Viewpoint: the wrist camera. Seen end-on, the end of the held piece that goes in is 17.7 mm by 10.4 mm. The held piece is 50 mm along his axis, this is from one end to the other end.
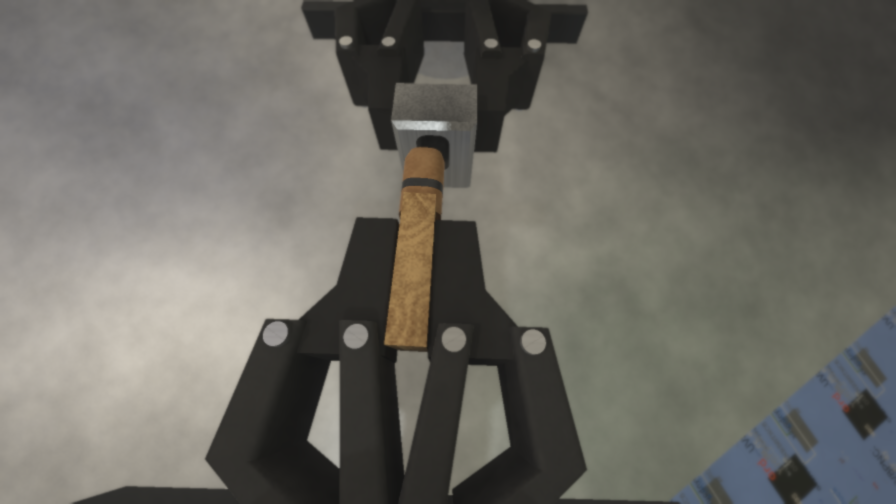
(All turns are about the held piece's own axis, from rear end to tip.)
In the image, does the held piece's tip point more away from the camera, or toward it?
away
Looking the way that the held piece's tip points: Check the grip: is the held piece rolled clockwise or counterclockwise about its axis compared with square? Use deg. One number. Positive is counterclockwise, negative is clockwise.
-1.3
